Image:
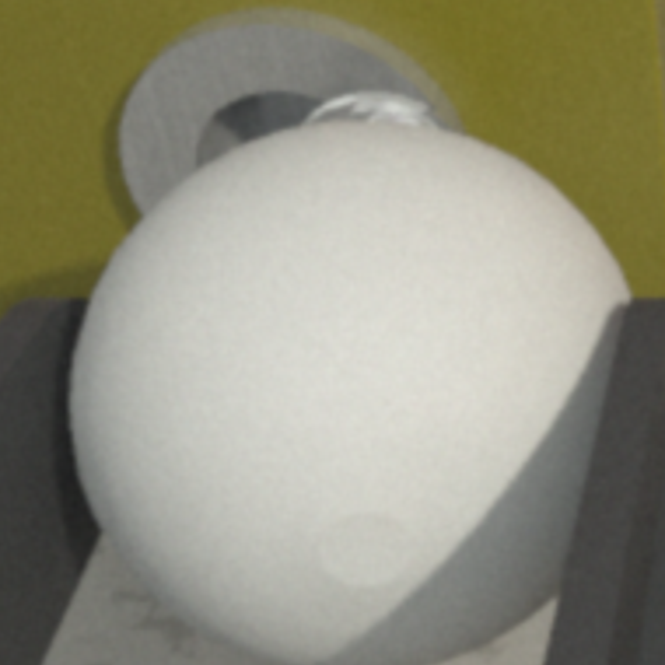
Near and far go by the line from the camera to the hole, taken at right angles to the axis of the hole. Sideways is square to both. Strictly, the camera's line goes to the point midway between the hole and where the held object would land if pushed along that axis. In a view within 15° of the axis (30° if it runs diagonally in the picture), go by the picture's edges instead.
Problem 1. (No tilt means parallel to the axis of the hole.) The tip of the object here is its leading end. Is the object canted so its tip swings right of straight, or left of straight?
Left

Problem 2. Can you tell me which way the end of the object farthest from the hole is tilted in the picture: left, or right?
Right

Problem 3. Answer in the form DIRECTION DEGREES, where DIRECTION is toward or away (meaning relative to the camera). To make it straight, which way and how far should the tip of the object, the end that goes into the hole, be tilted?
toward 14

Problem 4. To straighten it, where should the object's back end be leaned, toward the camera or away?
It should be leaned away from the camera.

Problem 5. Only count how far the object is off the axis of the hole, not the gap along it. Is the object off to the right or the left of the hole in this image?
The right

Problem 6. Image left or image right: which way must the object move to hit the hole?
Image left

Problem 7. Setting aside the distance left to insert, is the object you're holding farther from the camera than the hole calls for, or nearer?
Nearer

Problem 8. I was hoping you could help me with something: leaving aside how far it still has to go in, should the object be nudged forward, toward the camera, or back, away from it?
back
